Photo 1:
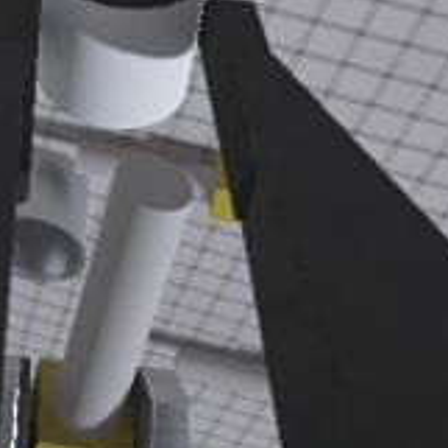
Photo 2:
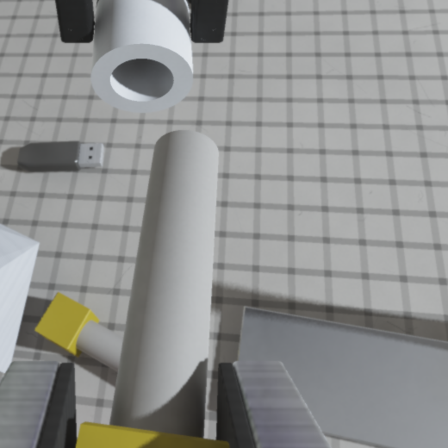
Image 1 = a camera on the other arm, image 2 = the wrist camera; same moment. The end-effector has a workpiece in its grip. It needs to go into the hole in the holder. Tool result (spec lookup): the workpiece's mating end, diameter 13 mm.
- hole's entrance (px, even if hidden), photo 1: [110, 72]
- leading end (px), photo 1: [154, 182]
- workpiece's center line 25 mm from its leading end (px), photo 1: [120, 292]
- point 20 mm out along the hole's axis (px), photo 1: [99, 162]
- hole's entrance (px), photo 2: [142, 80]
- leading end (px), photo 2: [186, 153]
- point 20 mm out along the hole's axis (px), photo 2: [141, 154]
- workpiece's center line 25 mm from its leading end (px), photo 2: [174, 260]
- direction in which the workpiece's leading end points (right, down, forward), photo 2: [0.13, -0.73, 0.67]
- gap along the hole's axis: 21 mm
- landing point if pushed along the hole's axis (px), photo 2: [182, 74]
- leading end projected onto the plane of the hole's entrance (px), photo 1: [170, 86]

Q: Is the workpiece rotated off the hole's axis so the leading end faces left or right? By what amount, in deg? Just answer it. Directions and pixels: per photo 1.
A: 6° right

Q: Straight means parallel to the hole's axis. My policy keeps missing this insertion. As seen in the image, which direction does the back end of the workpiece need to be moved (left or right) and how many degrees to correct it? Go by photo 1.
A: Right, 6 degrees

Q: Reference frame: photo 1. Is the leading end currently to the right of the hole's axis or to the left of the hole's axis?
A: right

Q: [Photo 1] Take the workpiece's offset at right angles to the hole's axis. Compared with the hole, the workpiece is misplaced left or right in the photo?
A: Right

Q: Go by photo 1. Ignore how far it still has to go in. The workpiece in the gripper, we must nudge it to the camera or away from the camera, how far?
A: Away from the camera, 1 mm.

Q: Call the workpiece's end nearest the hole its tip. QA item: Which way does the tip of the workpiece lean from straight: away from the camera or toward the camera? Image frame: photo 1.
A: The tip leans 9° away from the camera.

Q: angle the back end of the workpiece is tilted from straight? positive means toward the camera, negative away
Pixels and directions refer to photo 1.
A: +9°

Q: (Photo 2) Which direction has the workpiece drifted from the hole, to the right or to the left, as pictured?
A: It has drifted to the right.
